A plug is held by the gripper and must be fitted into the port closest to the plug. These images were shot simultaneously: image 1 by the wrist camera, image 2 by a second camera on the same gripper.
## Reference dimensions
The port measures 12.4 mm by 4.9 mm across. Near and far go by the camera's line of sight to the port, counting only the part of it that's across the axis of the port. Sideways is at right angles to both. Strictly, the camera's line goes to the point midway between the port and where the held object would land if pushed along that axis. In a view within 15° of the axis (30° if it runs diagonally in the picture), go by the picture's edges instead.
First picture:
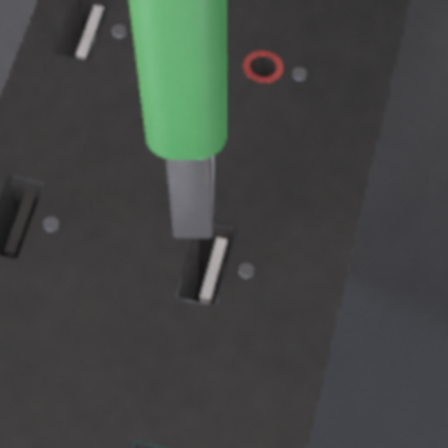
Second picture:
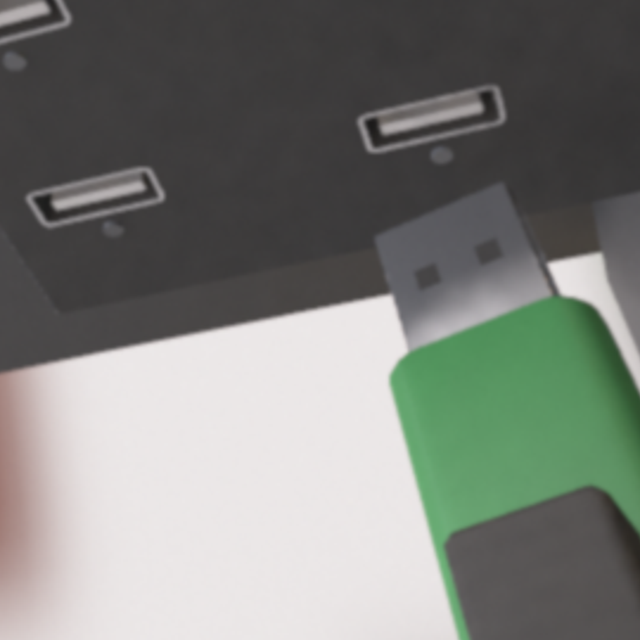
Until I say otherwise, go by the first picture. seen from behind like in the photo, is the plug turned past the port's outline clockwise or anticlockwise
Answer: anticlockwise
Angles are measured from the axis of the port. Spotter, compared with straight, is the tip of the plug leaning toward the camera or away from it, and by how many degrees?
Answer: Toward the camera, 4°
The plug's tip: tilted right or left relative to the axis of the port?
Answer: Right
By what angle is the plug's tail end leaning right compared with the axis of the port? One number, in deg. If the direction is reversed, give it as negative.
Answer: -3
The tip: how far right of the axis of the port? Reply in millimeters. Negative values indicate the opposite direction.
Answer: -2
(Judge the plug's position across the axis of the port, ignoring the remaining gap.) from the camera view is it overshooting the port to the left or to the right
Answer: to the left
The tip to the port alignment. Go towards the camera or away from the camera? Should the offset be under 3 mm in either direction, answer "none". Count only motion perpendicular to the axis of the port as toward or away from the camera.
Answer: none
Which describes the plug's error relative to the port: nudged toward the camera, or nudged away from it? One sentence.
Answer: It's nudged toward the camera.
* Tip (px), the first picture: [194, 198]
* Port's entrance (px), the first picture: [207, 262]
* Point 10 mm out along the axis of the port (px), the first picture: [208, 204]
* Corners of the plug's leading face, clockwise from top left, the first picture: [176, 159], [213, 159], [212, 239], [173, 239]
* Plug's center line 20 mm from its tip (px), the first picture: [182, 22]
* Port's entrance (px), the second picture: [431, 119]
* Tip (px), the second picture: [447, 222]
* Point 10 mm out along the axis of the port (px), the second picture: [460, 209]
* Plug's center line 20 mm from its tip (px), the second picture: [534, 455]
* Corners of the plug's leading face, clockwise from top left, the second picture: [372, 234], [503, 178], [523, 209], [395, 263]
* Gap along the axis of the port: 12 mm
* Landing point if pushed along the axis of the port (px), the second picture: [414, 112]
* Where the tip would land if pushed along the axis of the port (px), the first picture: [193, 268]
